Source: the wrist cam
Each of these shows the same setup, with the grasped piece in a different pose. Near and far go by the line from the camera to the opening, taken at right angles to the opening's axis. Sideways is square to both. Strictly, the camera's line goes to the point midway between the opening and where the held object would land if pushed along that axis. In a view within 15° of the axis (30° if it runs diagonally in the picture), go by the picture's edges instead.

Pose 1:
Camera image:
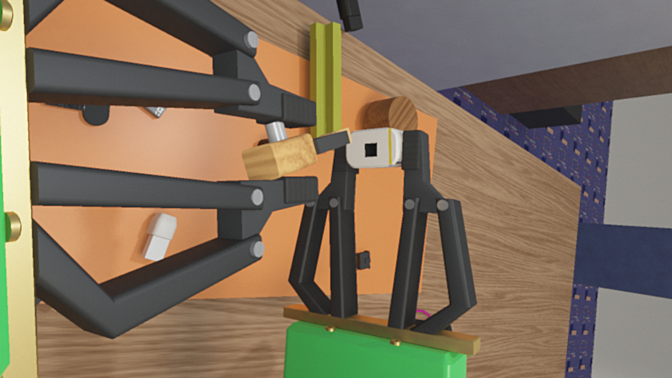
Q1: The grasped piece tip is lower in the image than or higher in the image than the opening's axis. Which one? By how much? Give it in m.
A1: Higher, 0.0047 m
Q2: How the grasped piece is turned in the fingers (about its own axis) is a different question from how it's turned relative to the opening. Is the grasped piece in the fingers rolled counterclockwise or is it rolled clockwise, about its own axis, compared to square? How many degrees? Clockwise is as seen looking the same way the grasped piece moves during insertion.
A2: Counterclockwise, 8 degrees
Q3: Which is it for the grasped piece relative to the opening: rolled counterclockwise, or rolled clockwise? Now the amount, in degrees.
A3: Counterclockwise, 7 degrees

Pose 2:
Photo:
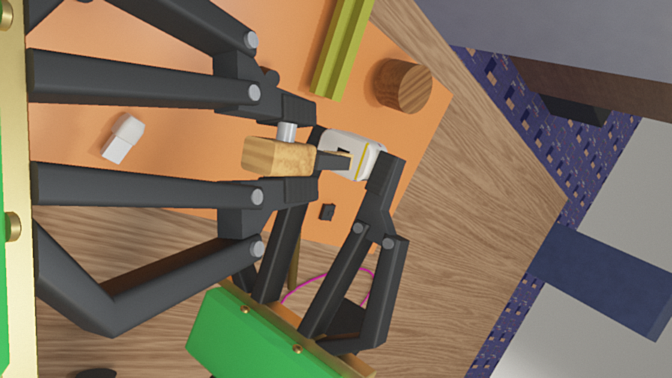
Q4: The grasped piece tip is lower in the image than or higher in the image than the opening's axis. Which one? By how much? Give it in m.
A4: Lower, 0.0017 m
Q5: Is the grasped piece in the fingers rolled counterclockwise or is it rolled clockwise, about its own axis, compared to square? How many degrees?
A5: Clockwise, 14 degrees
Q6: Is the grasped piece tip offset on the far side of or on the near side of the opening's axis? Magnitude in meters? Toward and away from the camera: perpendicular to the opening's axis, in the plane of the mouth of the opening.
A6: Near side, 0.0055 m
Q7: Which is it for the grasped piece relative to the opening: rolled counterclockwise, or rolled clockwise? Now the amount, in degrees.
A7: Counterclockwise, 8 degrees

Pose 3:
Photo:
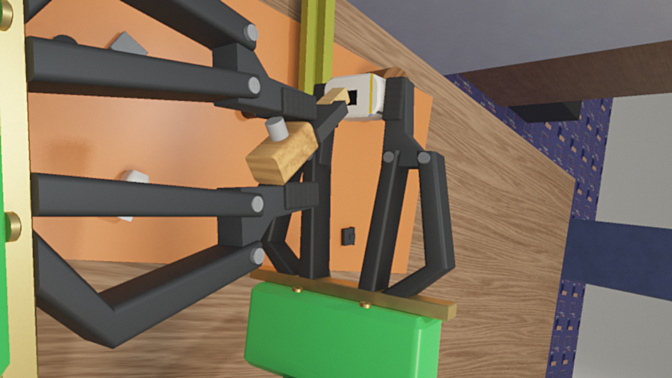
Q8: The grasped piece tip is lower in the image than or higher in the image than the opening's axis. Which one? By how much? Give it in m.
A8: Higher, 0.0007 m
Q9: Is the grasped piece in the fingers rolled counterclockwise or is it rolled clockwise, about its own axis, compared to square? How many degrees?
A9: Clockwise, 6 degrees
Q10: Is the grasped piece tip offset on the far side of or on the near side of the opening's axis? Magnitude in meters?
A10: Near side, 0.0018 m
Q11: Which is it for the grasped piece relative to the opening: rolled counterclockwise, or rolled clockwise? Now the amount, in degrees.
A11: Clockwise, 2 degrees

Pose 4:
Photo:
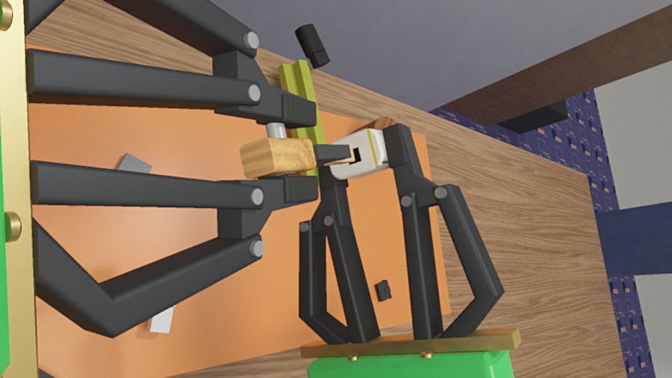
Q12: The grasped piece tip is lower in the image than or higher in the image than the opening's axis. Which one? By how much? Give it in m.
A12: Higher, 0.0003 m
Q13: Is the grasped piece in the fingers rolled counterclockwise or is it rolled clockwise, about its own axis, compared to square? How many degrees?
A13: Counterclockwise, 10 degrees
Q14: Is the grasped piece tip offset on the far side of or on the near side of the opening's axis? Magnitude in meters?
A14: Near side, 0.0031 m
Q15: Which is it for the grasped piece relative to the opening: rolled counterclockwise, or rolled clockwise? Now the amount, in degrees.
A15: Clockwise, 4 degrees

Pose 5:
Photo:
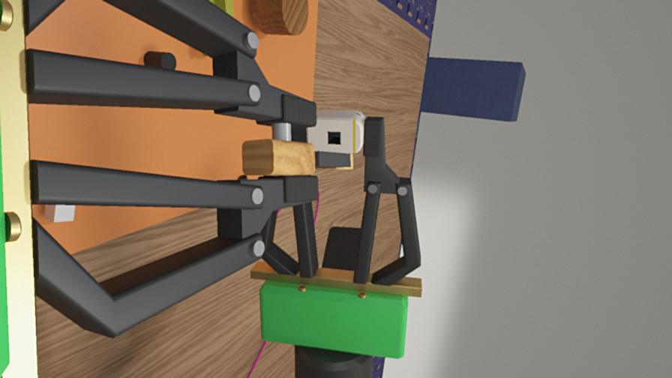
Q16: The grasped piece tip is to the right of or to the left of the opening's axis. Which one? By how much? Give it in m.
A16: Right, 0.0104 m
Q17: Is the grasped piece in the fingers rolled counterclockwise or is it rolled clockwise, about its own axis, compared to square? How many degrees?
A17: 0 degrees
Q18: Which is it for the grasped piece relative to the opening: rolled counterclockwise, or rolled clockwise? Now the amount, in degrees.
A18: Counterclockwise, 9 degrees

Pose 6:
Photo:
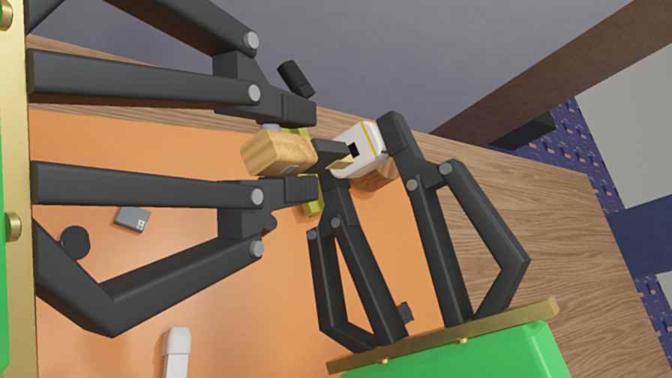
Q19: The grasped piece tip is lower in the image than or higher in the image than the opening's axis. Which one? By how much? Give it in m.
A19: Lower, 0.0035 m
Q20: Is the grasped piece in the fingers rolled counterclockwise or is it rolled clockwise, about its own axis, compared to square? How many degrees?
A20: Counterclockwise, 27 degrees
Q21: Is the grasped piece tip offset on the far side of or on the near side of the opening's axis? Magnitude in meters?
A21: Near side, 0.0019 m
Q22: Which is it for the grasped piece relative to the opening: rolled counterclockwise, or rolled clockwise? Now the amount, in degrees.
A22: Counterclockwise, 3 degrees

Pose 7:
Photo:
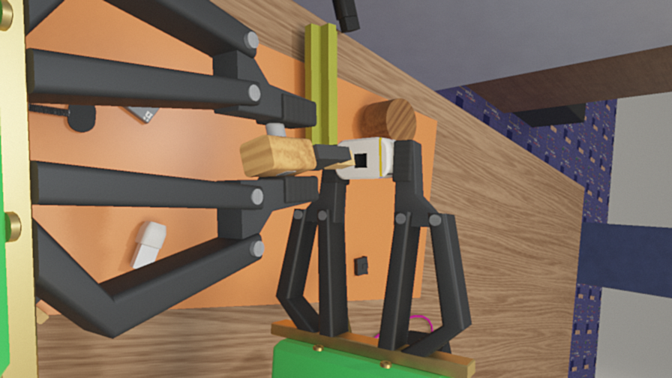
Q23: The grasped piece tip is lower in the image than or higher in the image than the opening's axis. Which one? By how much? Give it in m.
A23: Higher, 0.0001 m
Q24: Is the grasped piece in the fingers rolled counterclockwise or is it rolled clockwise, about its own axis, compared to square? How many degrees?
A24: Counterclockwise, 14 degrees
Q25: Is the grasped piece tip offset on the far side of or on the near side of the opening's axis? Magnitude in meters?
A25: Near side, 0.0012 m
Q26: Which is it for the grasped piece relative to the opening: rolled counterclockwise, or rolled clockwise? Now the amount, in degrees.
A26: Counterclockwise, 14 degrees

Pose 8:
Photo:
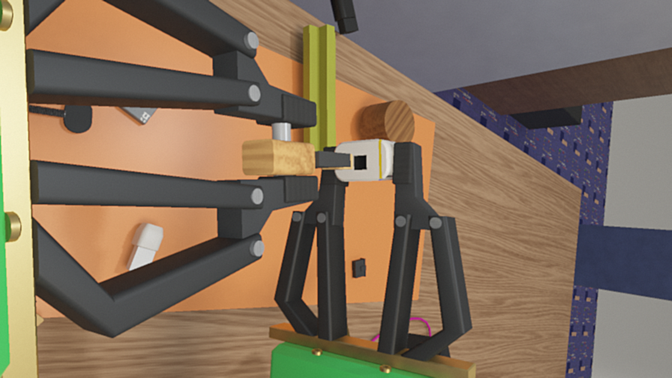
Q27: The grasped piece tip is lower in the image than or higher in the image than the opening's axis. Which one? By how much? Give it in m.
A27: 0.0000 m
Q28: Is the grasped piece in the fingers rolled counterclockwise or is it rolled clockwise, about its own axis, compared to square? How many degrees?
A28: 0 degrees
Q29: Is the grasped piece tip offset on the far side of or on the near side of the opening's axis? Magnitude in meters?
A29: 0.0000 m
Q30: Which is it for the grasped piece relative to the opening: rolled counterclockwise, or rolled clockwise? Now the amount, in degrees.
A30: 0 degrees
